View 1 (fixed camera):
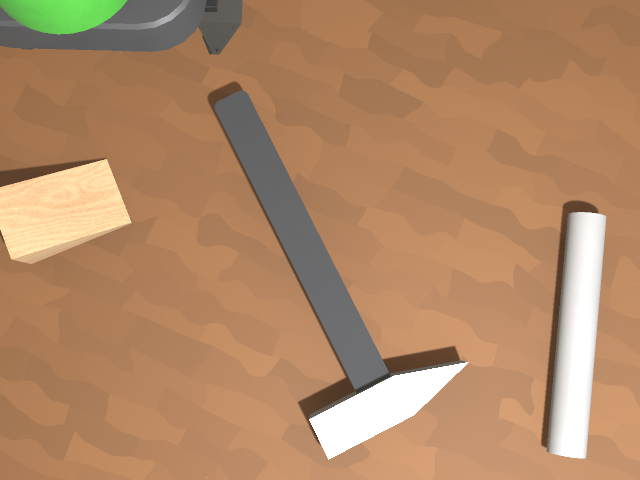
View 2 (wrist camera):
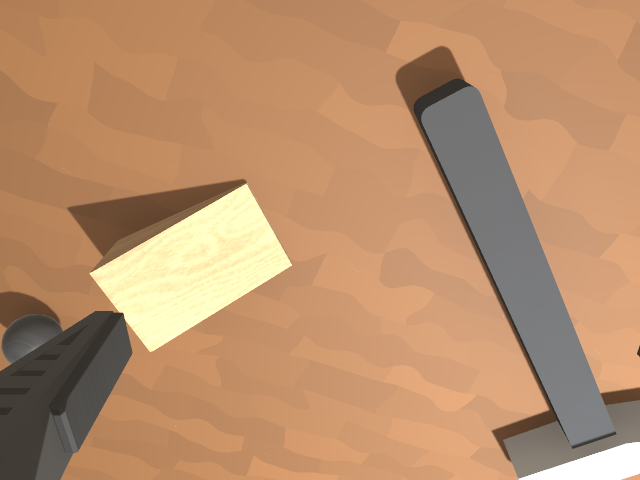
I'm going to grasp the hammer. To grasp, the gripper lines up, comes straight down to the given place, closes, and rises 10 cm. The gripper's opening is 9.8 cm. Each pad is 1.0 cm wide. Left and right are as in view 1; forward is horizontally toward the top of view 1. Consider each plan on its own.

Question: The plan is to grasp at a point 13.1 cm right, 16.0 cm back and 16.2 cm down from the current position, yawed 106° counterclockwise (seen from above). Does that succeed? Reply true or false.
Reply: false

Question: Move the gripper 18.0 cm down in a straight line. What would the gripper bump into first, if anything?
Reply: The hammer

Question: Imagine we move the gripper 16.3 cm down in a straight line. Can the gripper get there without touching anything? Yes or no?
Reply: No
